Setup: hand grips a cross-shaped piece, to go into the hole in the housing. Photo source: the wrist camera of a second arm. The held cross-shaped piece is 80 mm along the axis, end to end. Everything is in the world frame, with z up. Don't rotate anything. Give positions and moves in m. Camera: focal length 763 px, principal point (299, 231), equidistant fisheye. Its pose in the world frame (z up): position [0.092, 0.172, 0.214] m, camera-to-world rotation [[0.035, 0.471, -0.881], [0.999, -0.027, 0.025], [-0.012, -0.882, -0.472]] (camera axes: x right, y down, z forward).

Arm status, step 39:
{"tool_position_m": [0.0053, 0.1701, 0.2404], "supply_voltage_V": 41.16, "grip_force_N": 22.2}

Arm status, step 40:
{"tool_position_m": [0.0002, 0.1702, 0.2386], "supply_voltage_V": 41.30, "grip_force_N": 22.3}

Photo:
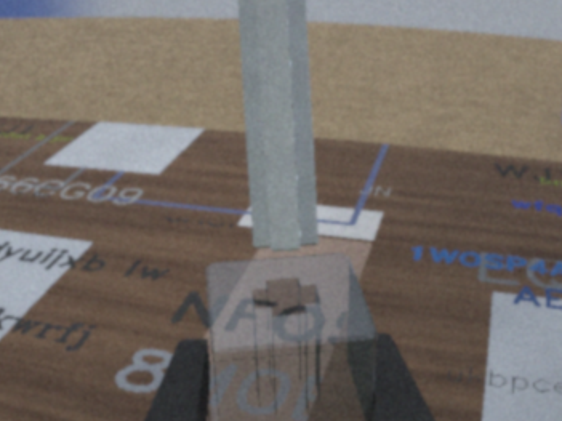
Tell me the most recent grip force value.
22.3 N

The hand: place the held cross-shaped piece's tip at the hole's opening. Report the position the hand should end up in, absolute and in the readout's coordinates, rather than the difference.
[-0.0049, 0.1700, 0.2285]
